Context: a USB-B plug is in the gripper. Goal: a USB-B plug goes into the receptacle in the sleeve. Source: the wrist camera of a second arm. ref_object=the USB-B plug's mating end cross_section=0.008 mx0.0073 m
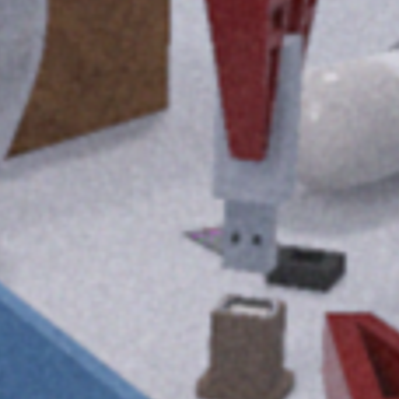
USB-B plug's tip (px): x=250, y=265
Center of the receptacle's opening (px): x=249, y=305
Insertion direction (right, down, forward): [-0.02, 0.94, 0.35]
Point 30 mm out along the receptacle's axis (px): x=257, y=128
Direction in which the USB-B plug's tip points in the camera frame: [-0.02, 0.94, 0.35]
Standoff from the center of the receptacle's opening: 7.0 mm
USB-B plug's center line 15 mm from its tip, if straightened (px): x=254, y=177
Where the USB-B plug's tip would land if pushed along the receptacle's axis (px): x=249, y=305
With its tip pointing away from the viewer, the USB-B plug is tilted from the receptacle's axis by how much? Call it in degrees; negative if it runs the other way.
0.0
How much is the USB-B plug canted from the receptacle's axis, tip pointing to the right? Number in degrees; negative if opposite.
0.0
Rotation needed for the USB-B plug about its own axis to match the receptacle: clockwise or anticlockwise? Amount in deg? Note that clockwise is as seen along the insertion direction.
Unclear from this view: somewhere between 15.0° clockwise and 19.0° anticlockwise. I'd look again from closer, or from another side.
